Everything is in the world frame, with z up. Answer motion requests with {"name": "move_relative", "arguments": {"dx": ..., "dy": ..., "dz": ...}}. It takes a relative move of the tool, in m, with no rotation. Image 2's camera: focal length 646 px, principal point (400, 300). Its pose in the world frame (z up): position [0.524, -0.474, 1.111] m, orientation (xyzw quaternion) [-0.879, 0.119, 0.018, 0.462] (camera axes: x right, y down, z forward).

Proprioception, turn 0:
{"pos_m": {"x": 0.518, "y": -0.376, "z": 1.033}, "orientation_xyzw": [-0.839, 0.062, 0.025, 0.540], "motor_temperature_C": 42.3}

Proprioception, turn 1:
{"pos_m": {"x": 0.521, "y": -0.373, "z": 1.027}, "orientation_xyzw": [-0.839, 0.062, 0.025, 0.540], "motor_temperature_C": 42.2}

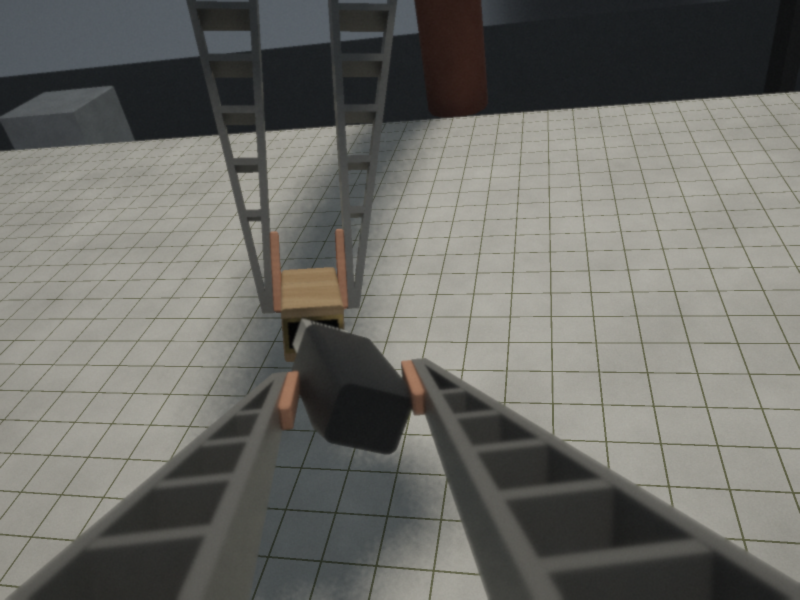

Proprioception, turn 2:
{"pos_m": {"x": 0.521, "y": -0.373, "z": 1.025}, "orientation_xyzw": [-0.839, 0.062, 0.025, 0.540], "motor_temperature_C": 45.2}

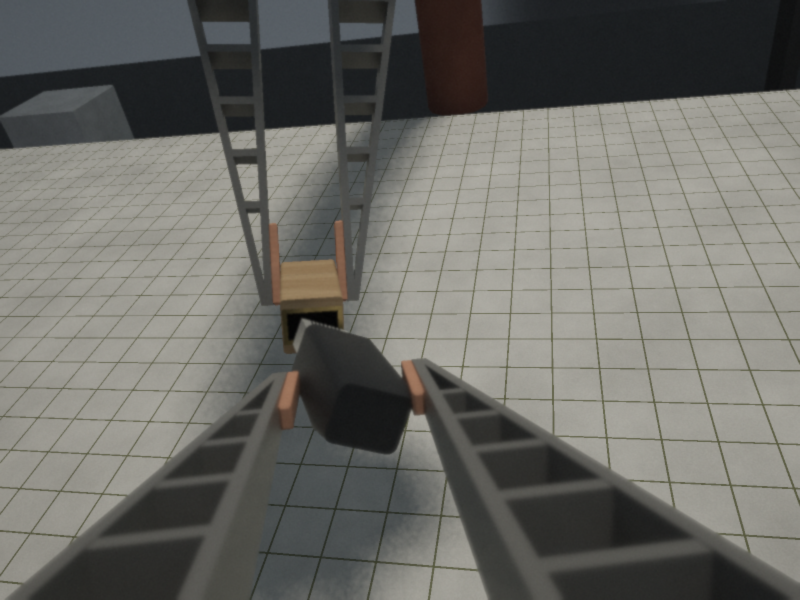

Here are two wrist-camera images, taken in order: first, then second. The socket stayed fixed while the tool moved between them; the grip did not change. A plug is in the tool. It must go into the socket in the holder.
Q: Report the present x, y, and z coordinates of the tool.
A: {"x": 0.521, "y": -0.373, "z": 1.025}

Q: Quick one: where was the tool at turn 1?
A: {"x": 0.521, "y": -0.373, "z": 1.027}
